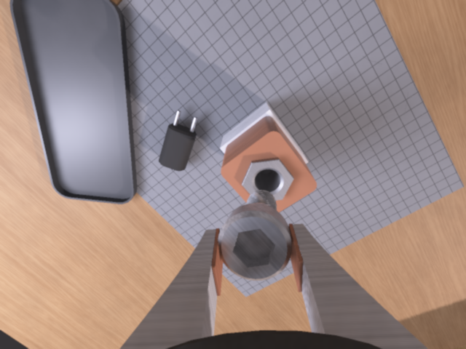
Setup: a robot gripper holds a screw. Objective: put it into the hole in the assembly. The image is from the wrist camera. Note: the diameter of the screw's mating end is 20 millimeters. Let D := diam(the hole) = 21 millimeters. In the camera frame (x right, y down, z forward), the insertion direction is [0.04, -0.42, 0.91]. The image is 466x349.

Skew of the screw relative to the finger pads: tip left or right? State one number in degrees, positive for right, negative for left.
6

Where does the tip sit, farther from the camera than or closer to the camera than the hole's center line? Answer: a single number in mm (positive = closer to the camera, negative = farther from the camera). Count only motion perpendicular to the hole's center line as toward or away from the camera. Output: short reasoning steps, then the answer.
Tip at [261, 203], hole at [267, 182]
Gap along the axis ≈ 34.7 mm
Pushed straight in, it lands at [259, 181]
Its miss has a component of 2.2 px closer to the camera
Scale that way ≈ 1.12 px/mm
Offset = 2.2 / 1.12 = 2.0 mm
Final answer: 2.0

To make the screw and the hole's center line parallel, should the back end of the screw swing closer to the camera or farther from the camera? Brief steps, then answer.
If it were straight, the screw would be seen about 32° from end-on
It's seen about 16° from end-on
Its back end leans 32 - 16 = 16° closer to the camera, so its tip points farther from the camera
Final answer: farther

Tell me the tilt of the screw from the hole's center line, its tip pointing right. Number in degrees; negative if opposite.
4

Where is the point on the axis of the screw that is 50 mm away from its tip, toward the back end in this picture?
[256, 231]

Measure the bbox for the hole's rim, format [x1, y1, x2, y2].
[254, 170, 281, 193]

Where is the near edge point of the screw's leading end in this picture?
[260, 190]

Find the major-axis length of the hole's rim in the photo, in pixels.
27 px

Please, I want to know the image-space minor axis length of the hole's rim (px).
23 px

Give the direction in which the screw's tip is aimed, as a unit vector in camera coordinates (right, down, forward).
[0.16, -0.15, 0.97]

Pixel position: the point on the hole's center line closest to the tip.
[271, 205]

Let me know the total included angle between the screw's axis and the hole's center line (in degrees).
17°
